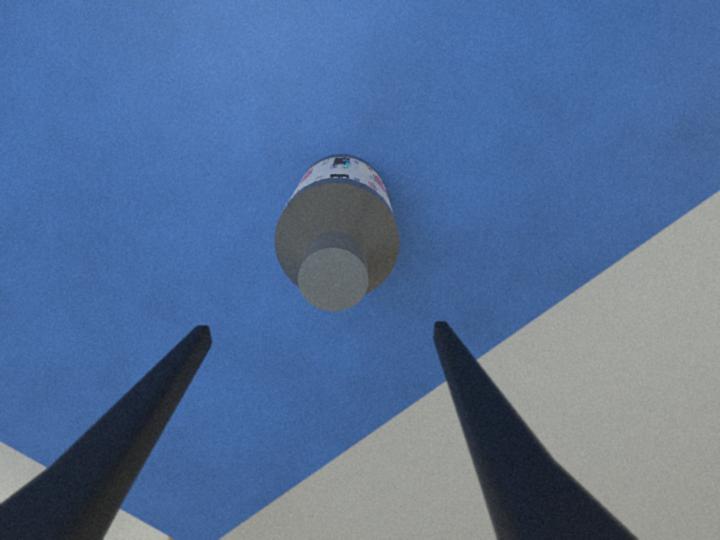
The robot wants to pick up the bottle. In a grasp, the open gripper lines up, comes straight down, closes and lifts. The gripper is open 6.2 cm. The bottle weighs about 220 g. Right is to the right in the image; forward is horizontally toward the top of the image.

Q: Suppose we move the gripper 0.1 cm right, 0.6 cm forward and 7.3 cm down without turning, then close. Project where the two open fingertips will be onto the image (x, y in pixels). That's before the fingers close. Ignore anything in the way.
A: [264, 230] and [406, 227]

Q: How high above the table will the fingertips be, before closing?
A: 10.9 cm

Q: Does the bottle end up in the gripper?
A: No

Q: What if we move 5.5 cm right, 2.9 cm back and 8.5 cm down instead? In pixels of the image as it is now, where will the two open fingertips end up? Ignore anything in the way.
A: [384, 289] and [507, 287]

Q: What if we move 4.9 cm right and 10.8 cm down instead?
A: [371, 220] and [489, 218]
